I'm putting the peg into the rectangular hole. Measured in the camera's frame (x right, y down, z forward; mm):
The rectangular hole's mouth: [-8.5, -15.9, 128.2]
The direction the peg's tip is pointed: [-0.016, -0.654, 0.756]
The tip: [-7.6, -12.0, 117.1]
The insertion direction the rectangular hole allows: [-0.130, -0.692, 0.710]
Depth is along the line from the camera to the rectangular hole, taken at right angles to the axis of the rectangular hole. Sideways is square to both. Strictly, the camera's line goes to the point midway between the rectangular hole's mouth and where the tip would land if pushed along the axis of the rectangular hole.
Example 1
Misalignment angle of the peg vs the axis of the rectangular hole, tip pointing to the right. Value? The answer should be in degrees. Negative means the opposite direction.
6.3

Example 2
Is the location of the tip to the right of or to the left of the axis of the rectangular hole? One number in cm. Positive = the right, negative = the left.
-0.02

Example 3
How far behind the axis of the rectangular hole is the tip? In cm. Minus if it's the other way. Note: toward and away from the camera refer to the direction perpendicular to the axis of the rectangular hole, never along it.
-0.50

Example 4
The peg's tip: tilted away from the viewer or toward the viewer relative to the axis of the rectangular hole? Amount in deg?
3.9° away
